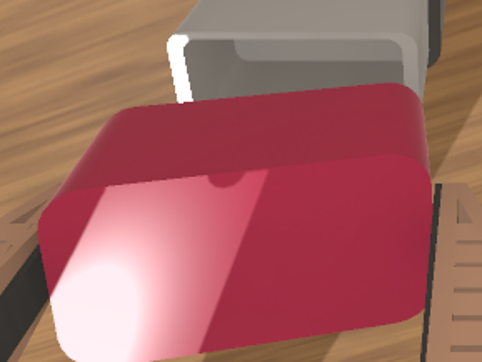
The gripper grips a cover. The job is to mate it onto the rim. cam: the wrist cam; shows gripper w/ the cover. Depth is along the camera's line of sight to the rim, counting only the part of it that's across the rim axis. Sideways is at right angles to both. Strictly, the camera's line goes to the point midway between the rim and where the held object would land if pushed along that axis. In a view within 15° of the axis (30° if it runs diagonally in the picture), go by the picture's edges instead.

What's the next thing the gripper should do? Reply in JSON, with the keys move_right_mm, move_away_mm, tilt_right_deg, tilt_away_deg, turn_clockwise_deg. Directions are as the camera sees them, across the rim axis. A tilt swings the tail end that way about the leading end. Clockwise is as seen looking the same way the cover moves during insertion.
{"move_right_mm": -1.7, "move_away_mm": -5.0, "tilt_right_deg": -5, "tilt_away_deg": 11, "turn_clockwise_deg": 0}

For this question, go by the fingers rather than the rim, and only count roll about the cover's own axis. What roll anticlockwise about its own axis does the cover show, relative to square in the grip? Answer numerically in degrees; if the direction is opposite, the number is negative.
1

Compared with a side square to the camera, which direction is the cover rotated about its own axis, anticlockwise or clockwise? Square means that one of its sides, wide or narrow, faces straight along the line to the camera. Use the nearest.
anticlockwise
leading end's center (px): [272, 169]
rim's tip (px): [296, 85]
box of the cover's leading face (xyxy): [94, 78, 427, 263]

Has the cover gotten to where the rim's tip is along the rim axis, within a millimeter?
no
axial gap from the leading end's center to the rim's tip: 16.5 mm
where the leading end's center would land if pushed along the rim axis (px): [297, 105]
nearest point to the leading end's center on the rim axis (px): [270, 147]
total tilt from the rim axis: 12°
